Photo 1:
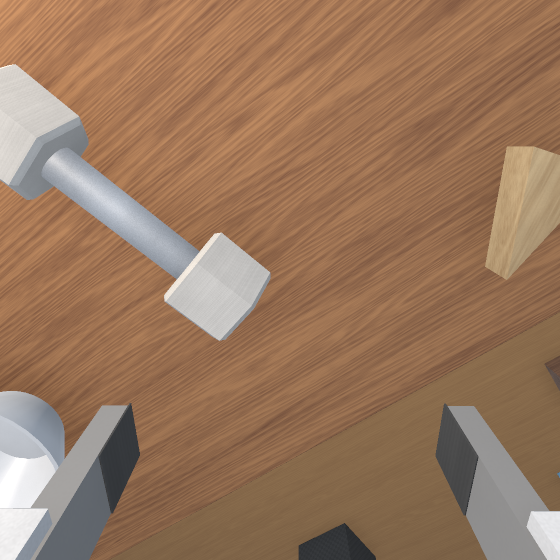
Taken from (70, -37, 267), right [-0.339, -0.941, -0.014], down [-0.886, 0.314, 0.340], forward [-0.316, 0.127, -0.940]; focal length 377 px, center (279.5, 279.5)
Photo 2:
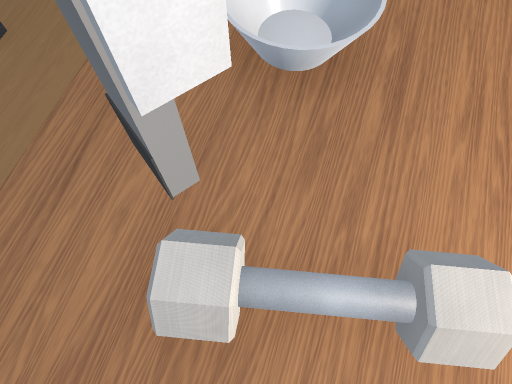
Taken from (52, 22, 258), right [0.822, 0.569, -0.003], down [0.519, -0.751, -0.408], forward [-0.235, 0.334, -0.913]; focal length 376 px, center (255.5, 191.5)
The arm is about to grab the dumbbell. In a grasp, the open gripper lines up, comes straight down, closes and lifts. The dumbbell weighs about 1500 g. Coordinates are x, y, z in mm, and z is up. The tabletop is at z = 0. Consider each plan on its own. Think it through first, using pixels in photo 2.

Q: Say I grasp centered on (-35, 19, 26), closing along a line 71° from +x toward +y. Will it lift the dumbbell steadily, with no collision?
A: Open fingertips: (55, 332) and (213, 226)
Their height above the table: 26 mm
Way in: a finger hits the dumbbell at (221, 236).
Answer: No.

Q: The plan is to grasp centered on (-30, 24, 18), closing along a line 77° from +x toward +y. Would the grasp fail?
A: Open fingertips: (78, 338) and (219, 221)
Their height above the table: 18 mm
Way in: clear.
The fingers overlap it by 37 mm from their tips.
They meet a corner or a slope.
That's too steep for friction to hold.
Answer: Yes
